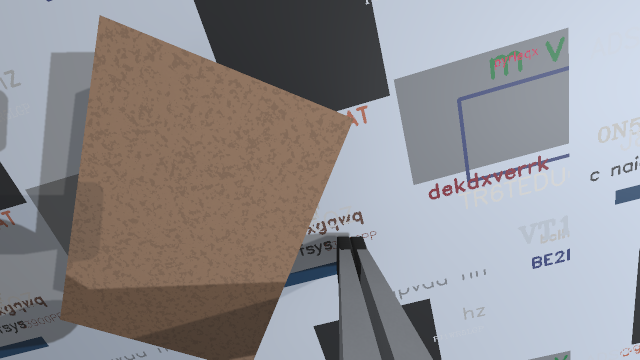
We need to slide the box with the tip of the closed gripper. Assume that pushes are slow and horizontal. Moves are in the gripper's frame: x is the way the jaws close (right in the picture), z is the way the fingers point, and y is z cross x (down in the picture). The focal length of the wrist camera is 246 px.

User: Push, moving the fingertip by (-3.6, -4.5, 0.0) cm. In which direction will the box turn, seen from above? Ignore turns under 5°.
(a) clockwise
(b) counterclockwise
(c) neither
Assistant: b

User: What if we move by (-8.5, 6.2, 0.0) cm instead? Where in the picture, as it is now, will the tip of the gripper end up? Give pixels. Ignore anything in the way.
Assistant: (202, 347)
